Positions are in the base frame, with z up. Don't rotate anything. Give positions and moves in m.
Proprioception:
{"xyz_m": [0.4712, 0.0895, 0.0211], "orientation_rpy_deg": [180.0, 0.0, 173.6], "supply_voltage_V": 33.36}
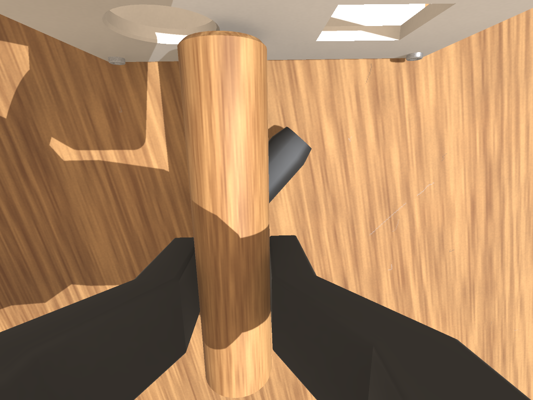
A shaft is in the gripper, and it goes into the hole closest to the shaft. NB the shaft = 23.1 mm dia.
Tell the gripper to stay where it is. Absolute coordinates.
[0.4712, 0.0895, 0.0211]
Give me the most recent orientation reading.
[180.0, 0.0, 173.6]
